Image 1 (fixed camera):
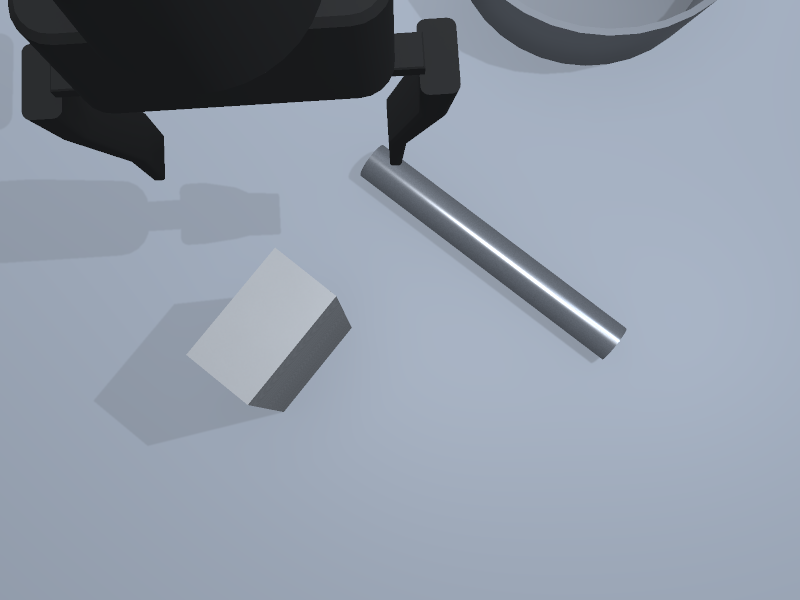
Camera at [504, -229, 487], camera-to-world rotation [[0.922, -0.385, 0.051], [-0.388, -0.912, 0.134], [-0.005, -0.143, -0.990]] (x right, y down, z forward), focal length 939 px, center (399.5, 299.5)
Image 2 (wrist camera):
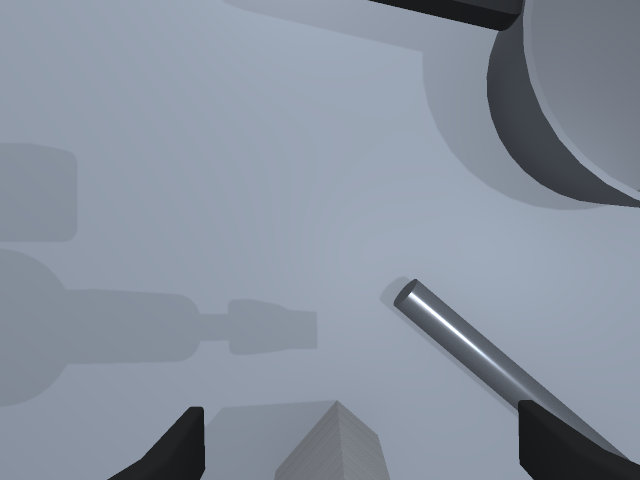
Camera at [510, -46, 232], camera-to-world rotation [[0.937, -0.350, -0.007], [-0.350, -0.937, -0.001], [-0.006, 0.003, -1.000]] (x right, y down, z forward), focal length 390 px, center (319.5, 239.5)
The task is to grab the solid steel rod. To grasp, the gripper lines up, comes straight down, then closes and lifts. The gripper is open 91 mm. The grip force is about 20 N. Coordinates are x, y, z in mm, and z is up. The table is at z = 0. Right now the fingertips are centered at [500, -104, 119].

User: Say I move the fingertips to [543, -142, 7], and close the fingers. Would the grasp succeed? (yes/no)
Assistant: no

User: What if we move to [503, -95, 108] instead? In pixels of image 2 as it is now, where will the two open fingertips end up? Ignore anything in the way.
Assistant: [213, 394] and [499, 388]

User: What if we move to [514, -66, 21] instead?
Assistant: [257, 272] and [426, 268]
